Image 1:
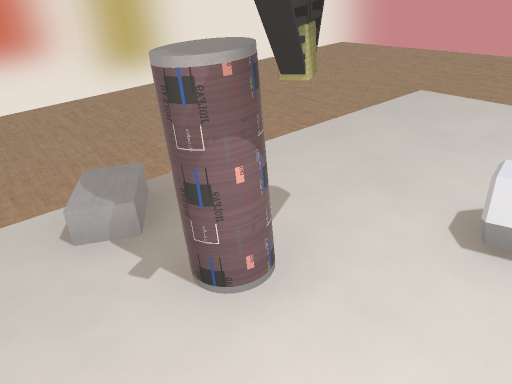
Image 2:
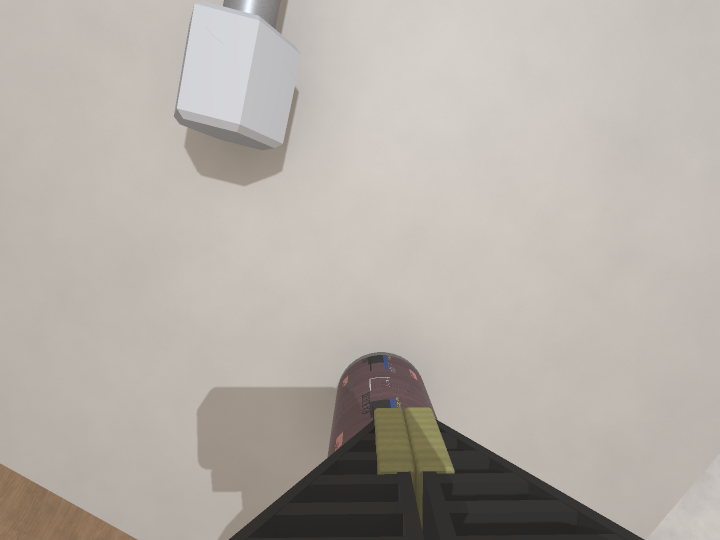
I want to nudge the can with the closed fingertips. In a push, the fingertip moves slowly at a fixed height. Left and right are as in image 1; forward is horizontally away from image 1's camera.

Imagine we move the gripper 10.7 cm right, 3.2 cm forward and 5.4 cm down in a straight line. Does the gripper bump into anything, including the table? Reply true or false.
false
